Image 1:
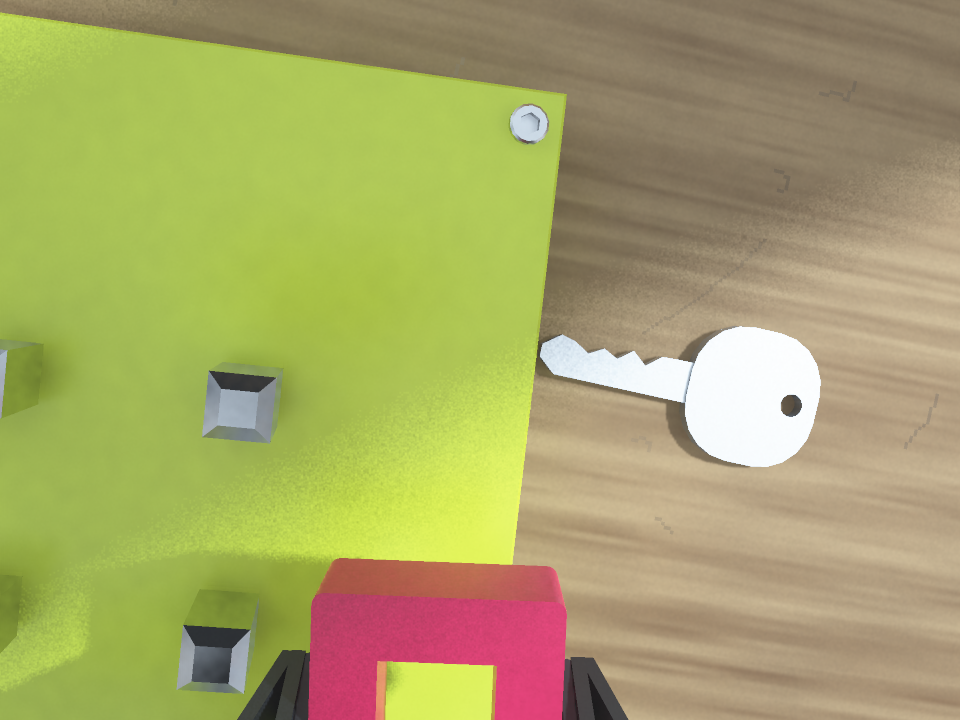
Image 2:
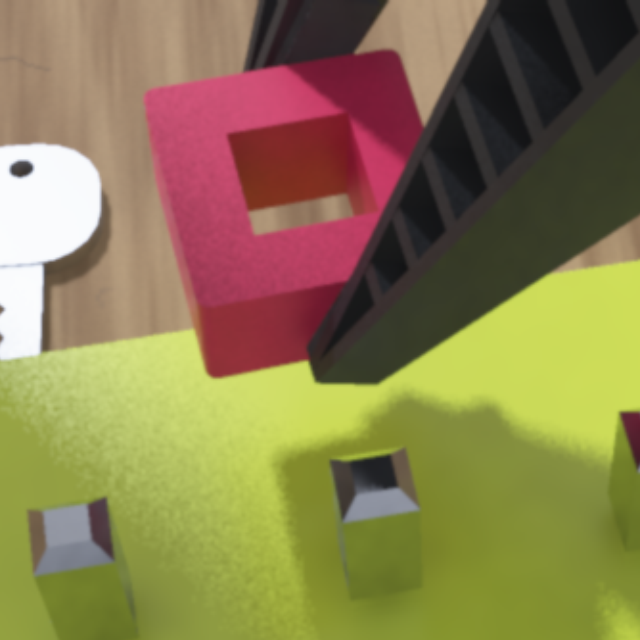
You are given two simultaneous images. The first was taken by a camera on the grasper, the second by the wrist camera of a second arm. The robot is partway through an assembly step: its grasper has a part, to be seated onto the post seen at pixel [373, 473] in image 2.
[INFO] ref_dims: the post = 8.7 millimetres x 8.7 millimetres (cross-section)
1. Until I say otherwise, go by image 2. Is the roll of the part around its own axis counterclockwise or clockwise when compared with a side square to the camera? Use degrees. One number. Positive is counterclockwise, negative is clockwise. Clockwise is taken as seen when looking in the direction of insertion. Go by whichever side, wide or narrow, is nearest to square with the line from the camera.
12
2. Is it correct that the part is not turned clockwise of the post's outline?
Yes
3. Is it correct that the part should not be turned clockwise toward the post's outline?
No
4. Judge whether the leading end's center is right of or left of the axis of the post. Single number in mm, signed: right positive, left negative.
-5.5
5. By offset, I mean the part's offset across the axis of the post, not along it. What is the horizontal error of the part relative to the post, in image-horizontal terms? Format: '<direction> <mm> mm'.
left 5.5 mm
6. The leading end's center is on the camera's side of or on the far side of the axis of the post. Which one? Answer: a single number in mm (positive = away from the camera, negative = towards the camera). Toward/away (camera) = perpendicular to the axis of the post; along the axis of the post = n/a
28.9
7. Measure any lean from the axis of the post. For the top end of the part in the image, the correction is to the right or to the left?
left
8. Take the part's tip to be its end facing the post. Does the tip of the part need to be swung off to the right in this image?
Yes.
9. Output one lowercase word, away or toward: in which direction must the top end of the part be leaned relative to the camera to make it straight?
away
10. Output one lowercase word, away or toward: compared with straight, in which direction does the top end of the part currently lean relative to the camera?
toward
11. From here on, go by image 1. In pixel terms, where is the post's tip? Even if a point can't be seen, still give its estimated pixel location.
x=211, y=664
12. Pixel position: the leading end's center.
x=439, y=671
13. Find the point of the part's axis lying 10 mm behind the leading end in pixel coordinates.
x=436, y=703
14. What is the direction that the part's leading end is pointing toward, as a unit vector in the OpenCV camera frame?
[0.00, -0.09, 1.00]
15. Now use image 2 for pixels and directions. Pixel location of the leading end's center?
x=304, y=251
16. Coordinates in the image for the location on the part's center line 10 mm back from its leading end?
x=302, y=199
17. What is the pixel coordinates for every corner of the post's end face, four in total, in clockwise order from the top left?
x=348, y=460, x=390, y=453, x=398, y=487, x=356, y=494
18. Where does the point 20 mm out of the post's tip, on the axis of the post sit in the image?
x=365, y=360
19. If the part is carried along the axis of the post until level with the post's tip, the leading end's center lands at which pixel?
x=307, y=279
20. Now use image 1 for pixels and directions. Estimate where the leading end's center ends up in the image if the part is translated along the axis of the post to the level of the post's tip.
x=436, y=659
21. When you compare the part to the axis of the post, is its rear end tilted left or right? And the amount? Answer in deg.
8 degrees left
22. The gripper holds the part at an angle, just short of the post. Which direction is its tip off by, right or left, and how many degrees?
Right, 8 degrees
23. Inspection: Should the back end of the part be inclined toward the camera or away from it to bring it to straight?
The back end should be inclined 2° toward the camera.
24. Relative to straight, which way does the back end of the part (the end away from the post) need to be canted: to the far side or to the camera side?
Camera side
